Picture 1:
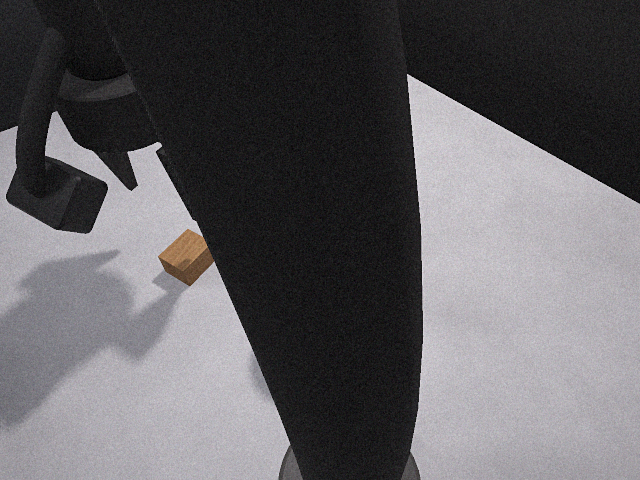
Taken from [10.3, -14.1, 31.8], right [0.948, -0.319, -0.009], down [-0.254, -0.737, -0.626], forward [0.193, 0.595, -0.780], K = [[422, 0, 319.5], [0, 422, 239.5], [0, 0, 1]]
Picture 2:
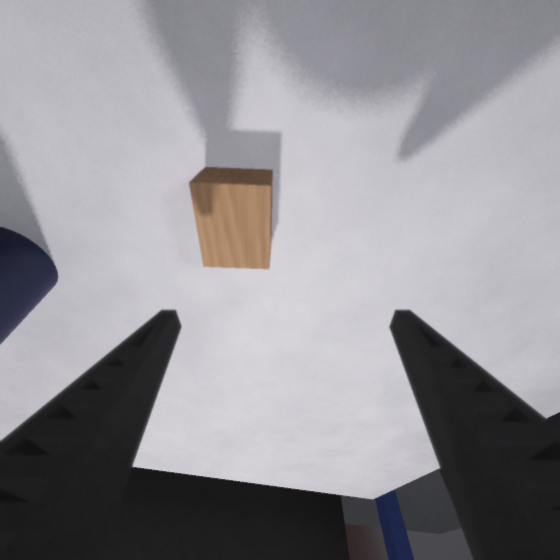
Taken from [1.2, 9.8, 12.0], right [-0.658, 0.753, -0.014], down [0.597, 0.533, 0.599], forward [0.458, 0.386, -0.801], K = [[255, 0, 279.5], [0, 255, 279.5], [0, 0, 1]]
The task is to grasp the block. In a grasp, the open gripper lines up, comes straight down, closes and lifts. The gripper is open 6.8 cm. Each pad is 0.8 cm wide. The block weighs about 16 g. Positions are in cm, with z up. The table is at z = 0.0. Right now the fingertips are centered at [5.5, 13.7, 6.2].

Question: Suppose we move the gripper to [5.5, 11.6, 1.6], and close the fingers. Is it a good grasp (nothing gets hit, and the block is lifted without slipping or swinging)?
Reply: Yes.

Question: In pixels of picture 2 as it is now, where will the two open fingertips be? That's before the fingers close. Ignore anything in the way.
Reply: [171, 217] and [328, 216]

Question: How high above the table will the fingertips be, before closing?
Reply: 1.6 cm

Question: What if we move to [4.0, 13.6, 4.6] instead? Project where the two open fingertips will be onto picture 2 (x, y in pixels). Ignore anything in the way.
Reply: [214, 262] and [414, 261]

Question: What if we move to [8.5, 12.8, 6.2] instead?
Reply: [119, 350] and [307, 350]

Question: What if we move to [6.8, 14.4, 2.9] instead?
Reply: [203, 289] and [353, 289]

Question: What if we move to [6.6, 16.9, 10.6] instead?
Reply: [217, 529] and [493, 533]

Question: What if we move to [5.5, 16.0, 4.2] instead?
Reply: [245, 311] and [409, 311]

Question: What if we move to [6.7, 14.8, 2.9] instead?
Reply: [212, 292] and [360, 292]

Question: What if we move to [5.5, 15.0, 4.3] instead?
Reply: [225, 300] and [395, 300]

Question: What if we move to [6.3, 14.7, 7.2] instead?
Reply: [187, 368] and [402, 369]
